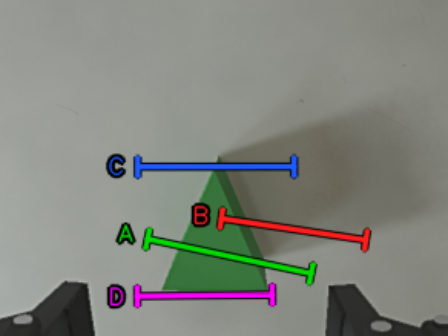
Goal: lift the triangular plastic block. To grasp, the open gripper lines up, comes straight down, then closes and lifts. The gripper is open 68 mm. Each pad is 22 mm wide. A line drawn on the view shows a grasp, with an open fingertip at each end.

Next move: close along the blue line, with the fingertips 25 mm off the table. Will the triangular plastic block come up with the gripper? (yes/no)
yes
